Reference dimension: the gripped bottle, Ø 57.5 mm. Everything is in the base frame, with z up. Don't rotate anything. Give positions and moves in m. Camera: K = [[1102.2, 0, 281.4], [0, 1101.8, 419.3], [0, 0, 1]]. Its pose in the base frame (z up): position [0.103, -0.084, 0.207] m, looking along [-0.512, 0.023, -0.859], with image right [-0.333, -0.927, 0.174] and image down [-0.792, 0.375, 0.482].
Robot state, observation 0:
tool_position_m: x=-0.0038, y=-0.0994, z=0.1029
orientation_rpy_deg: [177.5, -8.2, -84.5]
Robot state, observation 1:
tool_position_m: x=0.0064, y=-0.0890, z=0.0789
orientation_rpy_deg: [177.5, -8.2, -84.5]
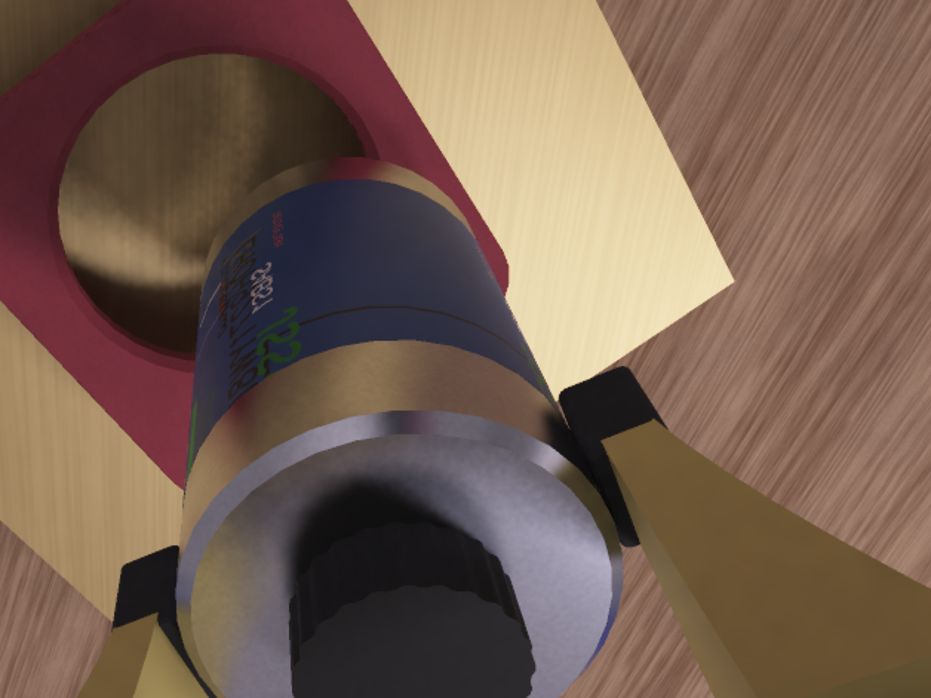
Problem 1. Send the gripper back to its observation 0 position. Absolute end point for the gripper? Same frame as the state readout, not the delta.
x=-0.0038, y=-0.0994, z=0.1029

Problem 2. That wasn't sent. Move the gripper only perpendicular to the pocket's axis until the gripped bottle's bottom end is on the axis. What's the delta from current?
x=0.0181, y=0.0177, z=0.0000

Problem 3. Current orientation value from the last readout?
[177.5, -8.2, -84.5]
